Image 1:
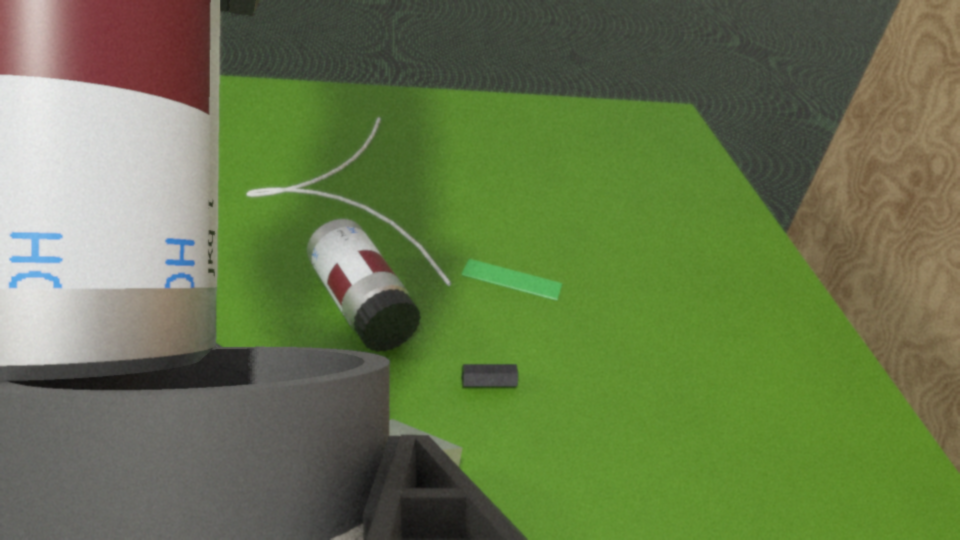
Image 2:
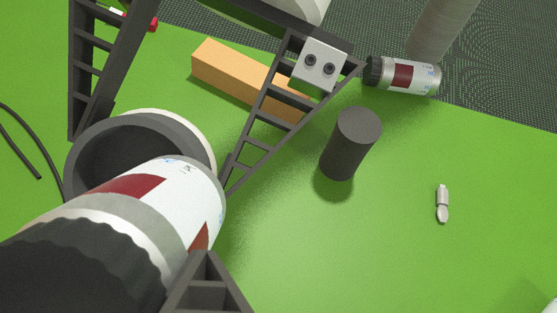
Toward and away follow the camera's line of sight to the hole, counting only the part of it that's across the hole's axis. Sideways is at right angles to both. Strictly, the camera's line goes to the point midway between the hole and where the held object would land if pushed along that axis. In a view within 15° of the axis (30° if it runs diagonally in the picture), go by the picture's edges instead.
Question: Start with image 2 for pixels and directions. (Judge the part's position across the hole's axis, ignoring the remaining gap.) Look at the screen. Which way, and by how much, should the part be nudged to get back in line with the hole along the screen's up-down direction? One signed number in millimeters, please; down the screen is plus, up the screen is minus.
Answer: -7 mm
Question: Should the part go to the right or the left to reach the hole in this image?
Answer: The left
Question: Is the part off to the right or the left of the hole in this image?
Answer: The right
